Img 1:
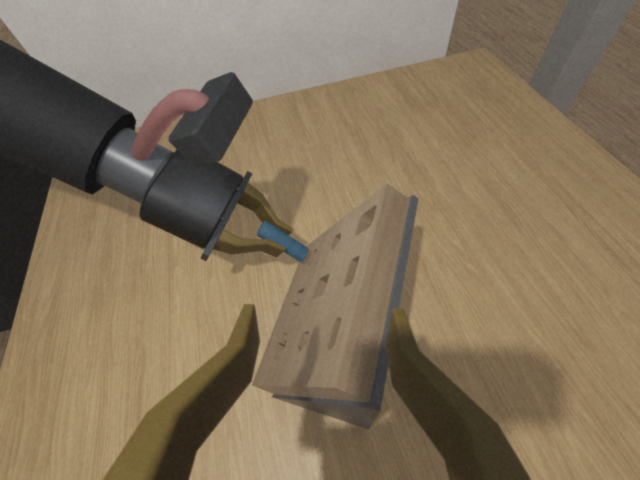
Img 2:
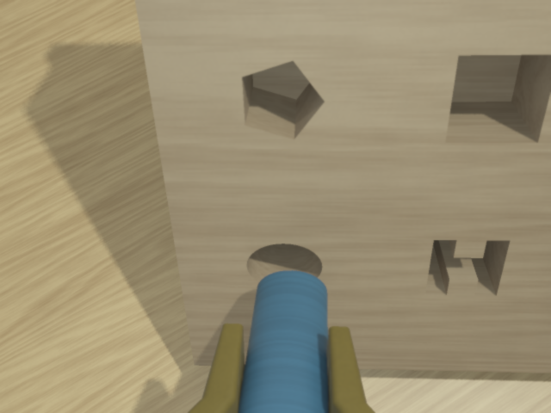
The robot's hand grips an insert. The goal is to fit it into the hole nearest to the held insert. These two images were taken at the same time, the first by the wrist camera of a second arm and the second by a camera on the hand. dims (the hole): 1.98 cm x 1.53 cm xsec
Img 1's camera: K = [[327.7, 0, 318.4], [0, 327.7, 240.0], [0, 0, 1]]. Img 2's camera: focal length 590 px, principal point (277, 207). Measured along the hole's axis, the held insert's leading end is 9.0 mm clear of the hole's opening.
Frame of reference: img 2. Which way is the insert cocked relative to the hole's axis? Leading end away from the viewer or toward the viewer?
away
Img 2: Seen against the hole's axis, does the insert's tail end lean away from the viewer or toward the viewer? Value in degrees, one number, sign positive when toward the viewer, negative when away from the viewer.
+5
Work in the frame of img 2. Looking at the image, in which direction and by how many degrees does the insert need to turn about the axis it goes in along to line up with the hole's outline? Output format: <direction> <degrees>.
counterclockwise 2
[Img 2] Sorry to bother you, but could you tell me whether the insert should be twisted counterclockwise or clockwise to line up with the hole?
Counterclockwise
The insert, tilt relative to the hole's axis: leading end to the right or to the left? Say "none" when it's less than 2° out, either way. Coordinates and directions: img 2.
none
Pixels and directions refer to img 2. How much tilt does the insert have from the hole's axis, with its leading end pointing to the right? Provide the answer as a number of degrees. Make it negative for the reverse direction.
+1
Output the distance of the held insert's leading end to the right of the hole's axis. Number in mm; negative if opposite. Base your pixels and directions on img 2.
+2
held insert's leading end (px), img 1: (304, 254)
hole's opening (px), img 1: (312, 257)
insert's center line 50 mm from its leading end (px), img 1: (262, 228)
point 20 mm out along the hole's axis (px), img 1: (295, 247)
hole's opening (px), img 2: (284, 266)
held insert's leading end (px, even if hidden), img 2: (292, 290)
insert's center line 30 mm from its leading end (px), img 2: (285, 381)
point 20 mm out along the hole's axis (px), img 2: (280, 322)
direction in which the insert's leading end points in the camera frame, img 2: [0.07, -0.50, 0.86]
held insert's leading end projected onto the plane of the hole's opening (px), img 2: (293, 266)
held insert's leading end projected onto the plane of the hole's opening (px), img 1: (311, 259)
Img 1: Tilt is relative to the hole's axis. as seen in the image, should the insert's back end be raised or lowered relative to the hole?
it should be lowered.
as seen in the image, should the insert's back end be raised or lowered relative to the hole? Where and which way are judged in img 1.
it should be lowered.
